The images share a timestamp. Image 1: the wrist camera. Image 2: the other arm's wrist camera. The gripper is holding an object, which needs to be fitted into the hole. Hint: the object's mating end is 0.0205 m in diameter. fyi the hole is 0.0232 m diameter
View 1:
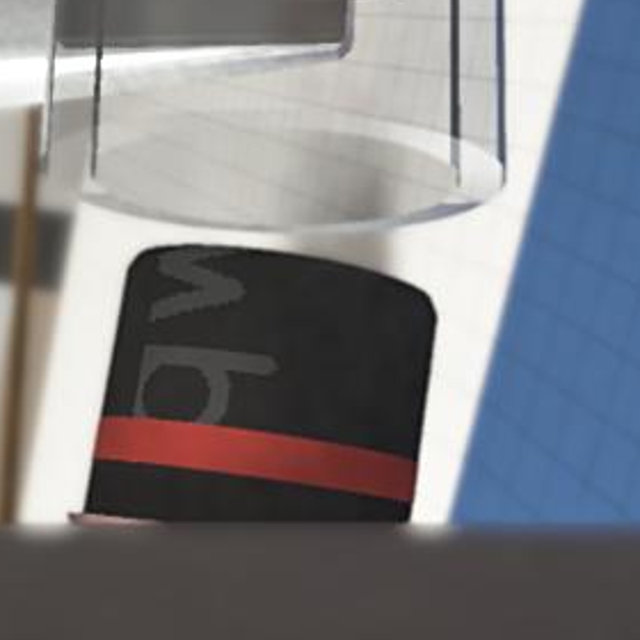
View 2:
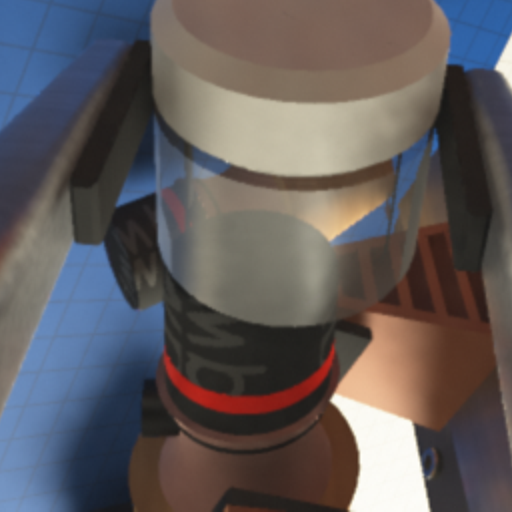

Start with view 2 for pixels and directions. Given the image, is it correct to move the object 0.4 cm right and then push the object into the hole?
No. Swing the object's back end 7° away from the camera, pivoting on its leading end. Then make that move, and slide it straight in.
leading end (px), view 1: (285, 281)
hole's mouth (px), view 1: (277, 182)
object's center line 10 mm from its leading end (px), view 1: (261, 433)
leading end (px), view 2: (252, 258)
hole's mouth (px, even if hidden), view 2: (288, 223)
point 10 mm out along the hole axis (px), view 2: (284, 286)
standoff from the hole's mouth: 0.6 cm
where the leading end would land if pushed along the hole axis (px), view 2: (253, 222)
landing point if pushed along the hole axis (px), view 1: (287, 198)
